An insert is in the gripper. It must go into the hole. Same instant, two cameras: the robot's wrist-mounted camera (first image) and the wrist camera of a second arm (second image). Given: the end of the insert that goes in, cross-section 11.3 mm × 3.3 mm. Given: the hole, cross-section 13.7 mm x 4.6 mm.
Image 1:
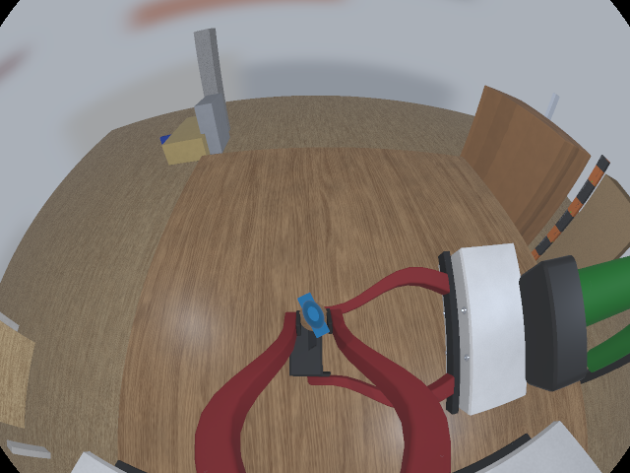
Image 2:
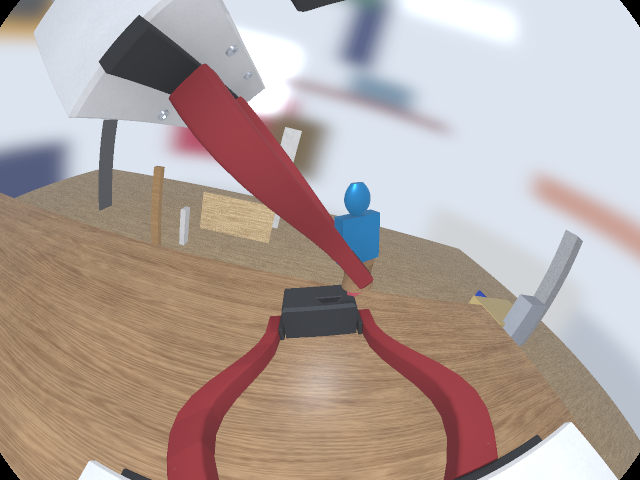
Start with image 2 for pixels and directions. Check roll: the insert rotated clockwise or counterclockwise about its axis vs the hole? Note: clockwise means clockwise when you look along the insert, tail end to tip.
Counterclockwise
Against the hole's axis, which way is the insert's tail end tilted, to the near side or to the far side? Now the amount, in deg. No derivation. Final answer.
0°
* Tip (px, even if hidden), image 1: (313, 317)
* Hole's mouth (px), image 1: (312, 339)
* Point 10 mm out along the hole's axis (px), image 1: (312, 340)
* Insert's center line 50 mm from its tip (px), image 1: (313, 314)
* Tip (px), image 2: (357, 293)
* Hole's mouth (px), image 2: (329, 299)
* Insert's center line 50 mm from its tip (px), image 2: (357, 201)
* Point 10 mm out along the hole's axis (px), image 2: (328, 284)
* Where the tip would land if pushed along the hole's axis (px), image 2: (357, 297)
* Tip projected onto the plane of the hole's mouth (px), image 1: (313, 317)
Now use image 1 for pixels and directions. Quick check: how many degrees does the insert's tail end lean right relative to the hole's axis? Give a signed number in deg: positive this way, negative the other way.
0
